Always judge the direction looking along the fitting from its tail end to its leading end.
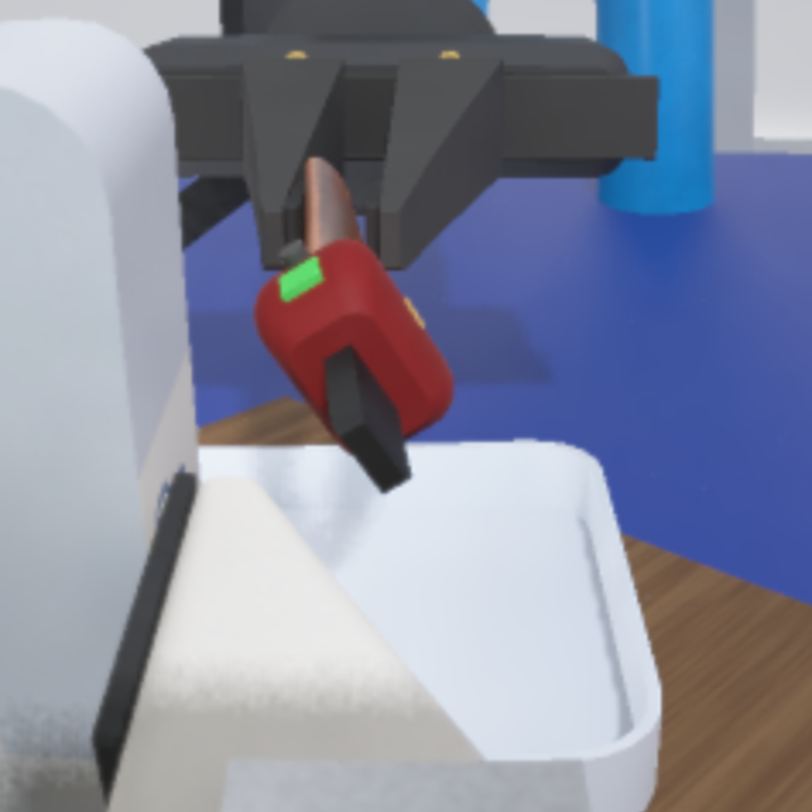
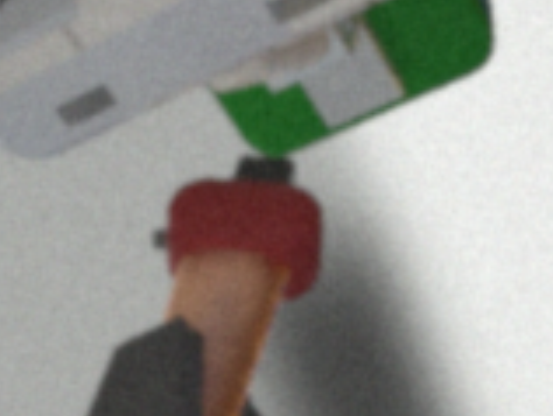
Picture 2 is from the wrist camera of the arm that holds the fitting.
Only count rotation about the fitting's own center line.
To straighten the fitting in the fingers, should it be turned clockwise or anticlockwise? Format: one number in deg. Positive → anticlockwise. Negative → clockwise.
30.8
